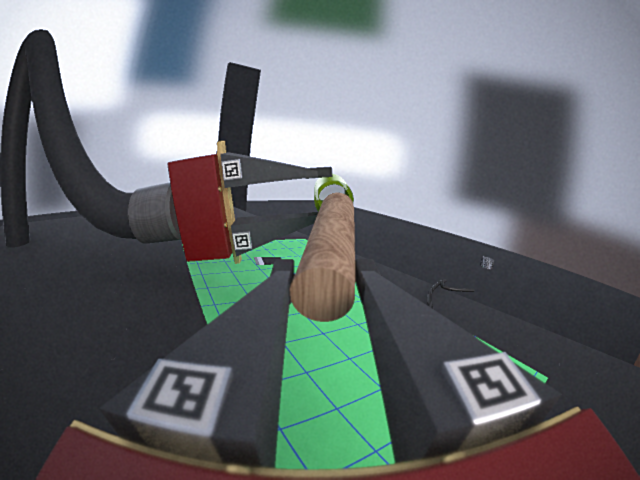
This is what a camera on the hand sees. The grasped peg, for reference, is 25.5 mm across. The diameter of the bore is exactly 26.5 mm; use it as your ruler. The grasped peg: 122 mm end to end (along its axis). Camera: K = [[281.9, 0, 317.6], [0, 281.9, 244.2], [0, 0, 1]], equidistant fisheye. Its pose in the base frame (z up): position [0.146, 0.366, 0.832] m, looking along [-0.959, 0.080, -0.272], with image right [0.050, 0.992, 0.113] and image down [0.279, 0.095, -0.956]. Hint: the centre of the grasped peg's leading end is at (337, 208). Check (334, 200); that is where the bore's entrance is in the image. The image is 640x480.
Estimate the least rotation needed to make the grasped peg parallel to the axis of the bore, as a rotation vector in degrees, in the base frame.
[0, -4, 7]
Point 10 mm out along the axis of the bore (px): (335, 202)
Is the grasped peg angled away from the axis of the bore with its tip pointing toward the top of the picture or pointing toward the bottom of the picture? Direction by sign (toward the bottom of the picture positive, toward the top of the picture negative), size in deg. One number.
-3
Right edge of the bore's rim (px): (349, 200)
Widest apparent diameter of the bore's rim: 31 px
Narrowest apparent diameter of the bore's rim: 30 px
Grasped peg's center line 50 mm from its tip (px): (333, 231)
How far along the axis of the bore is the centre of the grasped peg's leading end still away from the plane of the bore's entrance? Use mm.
Can't tell exactly when looking along the axis: roughly 14 to 39 mm. A look from the side would help.
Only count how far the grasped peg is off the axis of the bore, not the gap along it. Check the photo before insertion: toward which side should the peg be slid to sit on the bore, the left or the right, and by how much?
The left, 1.3 mm
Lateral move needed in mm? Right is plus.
-1.3 mm
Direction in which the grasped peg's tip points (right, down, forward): [0.11, -0.40, 0.91]
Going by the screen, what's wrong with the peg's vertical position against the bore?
It's low
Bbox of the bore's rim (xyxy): [318, 184, 349, 215]
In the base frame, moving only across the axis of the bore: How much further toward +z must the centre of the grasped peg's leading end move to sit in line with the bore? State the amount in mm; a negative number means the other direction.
2.4
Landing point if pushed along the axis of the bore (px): (335, 203)
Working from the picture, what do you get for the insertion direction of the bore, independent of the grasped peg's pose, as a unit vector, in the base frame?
[-1.00, 0.02, 0.08]
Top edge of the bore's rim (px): (334, 184)
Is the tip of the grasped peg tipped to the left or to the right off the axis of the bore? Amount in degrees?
Right, 7 degrees
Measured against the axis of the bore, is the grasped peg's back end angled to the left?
Yes
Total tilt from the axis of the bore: 8 degrees
